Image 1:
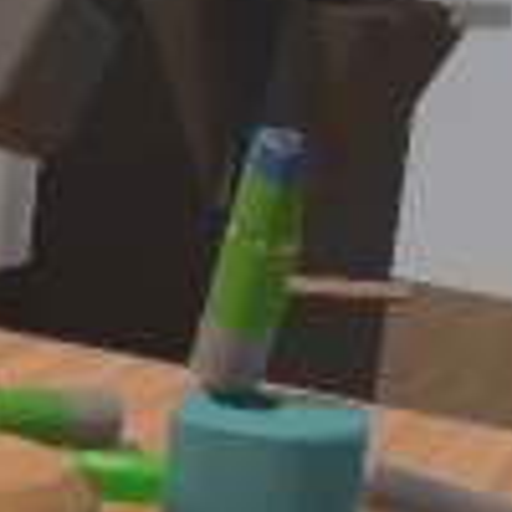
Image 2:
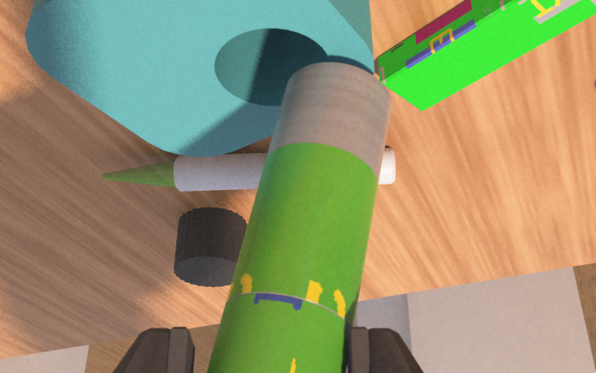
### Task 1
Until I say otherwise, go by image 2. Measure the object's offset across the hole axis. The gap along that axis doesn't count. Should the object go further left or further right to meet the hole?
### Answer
left

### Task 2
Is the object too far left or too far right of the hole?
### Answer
right

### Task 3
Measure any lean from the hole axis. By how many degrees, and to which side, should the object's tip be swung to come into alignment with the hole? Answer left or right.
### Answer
12 degrees, left

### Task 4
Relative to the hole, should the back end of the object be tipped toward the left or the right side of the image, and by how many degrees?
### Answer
Toward the right side, 12 degrees

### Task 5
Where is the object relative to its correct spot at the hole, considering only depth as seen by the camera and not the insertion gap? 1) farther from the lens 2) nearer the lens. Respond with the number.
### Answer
1
